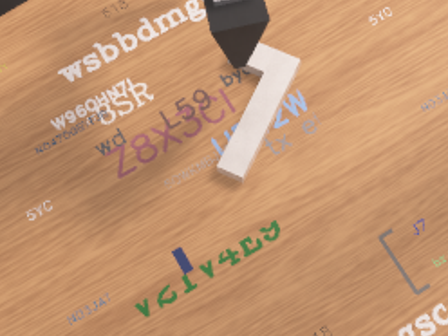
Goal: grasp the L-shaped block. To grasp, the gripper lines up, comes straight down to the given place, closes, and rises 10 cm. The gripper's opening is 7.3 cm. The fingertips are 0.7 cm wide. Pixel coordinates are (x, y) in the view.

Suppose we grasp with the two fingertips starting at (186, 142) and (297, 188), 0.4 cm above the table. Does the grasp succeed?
Yes.
